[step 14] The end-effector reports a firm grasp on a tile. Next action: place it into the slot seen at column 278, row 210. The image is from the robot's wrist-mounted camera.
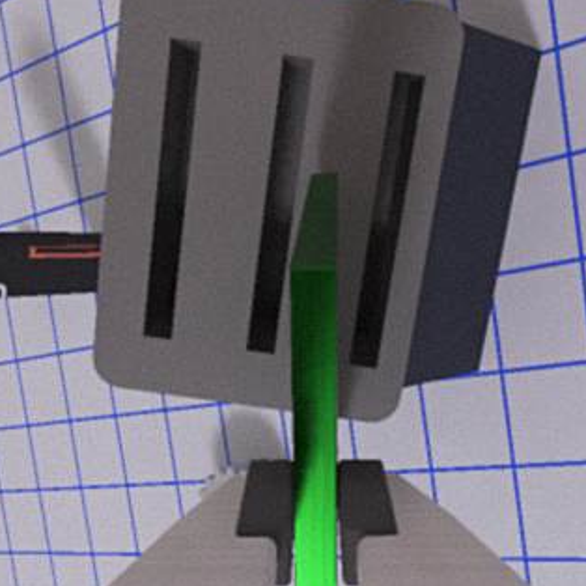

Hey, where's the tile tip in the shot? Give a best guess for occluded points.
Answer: x=325, y=320
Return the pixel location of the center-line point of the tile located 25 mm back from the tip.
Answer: x=323, y=351
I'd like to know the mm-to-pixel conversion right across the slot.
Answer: 4.6
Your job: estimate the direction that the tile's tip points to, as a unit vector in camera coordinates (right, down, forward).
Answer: [0.03, -0.36, 0.93]
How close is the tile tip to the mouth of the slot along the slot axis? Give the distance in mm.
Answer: Unclear when looking along the axis: roughly 2 to 25 mm. A side view would help.
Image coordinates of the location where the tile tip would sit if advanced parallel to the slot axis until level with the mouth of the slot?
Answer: x=325, y=314
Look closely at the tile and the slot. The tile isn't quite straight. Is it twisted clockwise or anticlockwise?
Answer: anticlockwise
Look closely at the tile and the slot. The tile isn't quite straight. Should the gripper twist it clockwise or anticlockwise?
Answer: clockwise
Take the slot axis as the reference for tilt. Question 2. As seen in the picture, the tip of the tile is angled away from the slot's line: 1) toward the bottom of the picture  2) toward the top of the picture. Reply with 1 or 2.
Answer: 2
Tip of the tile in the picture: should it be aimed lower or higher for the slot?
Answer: lower
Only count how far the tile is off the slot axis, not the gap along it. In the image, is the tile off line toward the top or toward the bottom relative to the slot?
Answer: Toward the bottom
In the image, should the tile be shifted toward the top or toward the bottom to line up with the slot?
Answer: Toward the top
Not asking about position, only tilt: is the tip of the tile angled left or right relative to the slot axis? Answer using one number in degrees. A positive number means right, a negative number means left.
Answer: +1
